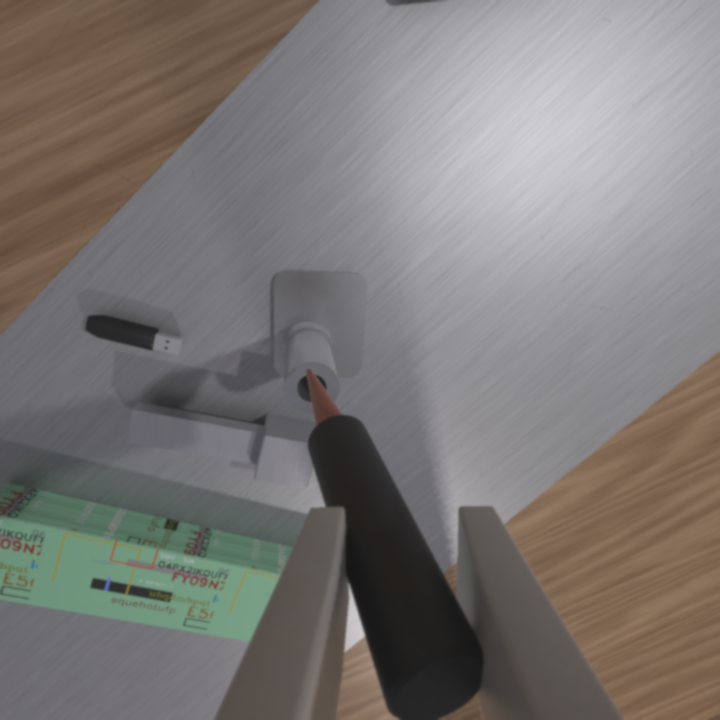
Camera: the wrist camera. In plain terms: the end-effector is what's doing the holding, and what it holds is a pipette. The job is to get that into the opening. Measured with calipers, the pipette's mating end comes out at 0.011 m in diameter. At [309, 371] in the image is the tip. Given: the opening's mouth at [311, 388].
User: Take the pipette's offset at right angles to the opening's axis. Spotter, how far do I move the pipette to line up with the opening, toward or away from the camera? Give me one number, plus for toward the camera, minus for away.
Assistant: -11.3 mm

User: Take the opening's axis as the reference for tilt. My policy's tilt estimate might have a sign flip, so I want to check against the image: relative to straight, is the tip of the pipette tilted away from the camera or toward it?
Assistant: The tip is tilted toward the camera.

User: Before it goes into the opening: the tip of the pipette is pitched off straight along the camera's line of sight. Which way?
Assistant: Toward the lens

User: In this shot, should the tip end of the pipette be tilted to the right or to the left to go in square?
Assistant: It should be tilted to the right.

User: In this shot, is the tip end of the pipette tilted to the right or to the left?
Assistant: It's tilted to the left.

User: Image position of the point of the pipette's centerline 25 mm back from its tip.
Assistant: [322, 403]

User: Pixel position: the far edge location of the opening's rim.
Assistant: [313, 401]

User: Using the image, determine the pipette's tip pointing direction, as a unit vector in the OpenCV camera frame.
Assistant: [-0.28, -0.41, 0.87]

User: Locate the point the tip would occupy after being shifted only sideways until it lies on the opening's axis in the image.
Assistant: [312, 397]

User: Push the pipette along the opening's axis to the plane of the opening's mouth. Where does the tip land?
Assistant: [308, 362]

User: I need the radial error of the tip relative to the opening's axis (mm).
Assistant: 11.3
